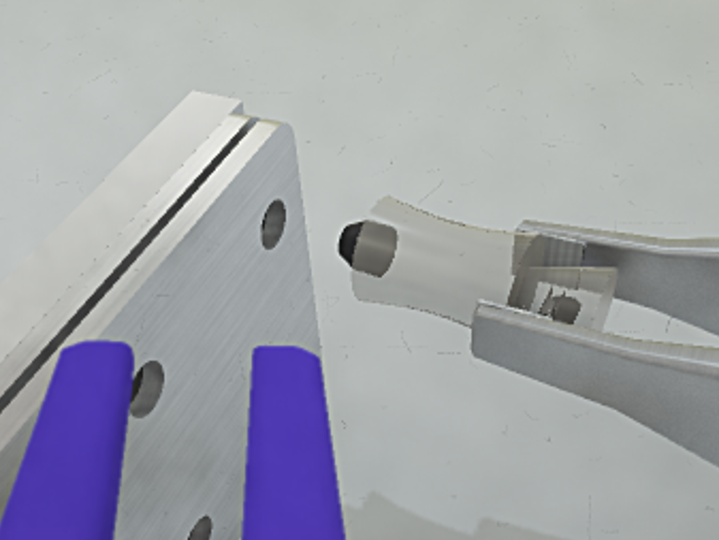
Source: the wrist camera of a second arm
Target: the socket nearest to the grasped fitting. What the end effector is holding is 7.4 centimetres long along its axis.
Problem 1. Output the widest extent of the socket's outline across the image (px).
52 px

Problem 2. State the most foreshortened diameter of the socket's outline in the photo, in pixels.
22 px

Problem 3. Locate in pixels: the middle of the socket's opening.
[273, 224]

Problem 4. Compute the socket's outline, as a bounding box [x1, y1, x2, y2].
[261, 198, 285, 250]

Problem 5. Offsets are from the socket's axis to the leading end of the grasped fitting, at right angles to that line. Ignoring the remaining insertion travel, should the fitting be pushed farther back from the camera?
Yes.

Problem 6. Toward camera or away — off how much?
5 mm toward the camera.

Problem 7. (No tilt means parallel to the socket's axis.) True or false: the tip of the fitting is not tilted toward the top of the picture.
False

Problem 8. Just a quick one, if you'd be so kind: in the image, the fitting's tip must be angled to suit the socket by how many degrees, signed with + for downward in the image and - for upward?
+2°

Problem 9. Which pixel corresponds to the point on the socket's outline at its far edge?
[284, 227]

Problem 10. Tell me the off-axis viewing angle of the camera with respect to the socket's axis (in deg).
64°

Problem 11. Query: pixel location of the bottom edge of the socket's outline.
[267, 250]

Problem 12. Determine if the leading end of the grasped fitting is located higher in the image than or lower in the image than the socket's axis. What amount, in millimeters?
higher, 1 mm

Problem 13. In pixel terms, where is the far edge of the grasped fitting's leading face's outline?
[351, 242]

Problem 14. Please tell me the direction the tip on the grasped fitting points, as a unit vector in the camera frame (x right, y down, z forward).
[-0.87, -0.31, 0.39]

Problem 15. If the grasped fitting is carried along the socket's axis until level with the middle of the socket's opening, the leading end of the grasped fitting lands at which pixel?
[266, 221]

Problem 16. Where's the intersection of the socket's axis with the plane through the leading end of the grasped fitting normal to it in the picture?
[351, 244]

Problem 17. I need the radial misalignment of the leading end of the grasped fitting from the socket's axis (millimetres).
5 mm
